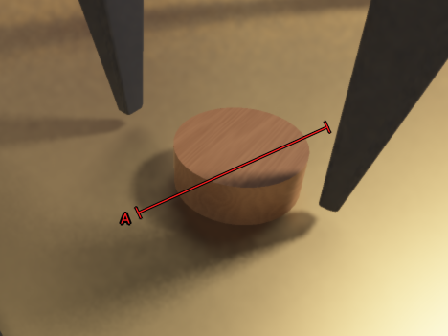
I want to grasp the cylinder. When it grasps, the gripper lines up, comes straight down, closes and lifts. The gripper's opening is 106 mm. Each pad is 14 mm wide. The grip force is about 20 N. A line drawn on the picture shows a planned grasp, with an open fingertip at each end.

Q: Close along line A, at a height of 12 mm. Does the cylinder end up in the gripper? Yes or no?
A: Yes
